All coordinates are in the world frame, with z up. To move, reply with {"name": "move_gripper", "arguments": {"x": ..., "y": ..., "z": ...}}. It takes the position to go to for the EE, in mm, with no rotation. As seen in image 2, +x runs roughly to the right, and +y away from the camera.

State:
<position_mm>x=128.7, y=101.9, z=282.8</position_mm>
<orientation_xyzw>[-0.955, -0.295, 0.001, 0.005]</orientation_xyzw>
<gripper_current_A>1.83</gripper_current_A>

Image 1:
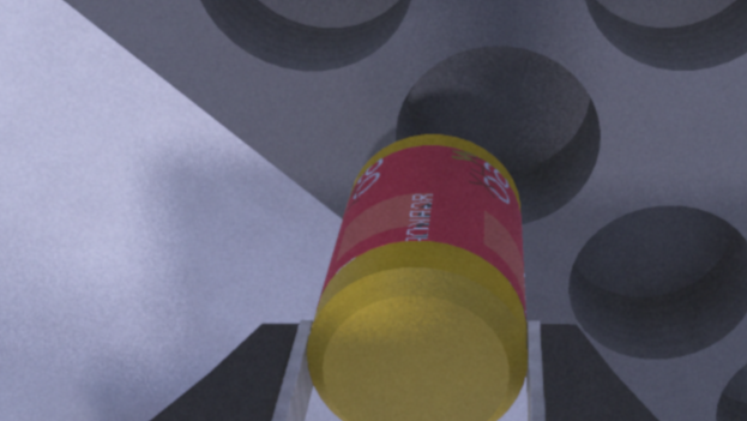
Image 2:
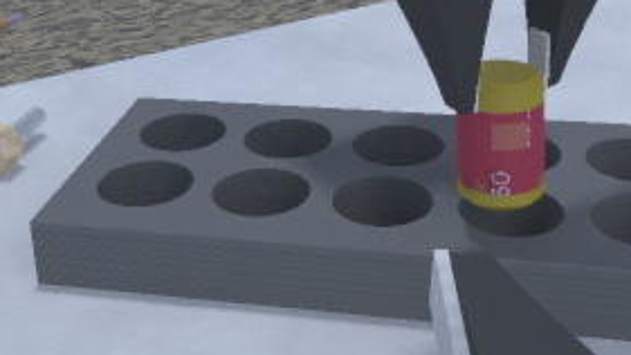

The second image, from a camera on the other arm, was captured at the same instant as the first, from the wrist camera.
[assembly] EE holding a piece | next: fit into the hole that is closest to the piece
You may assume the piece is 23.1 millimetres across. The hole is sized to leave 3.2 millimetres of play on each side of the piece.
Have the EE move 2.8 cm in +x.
{"name": "move_gripper", "arguments": {"x": 156.7, "y": 101.9, "z": 282.8}}
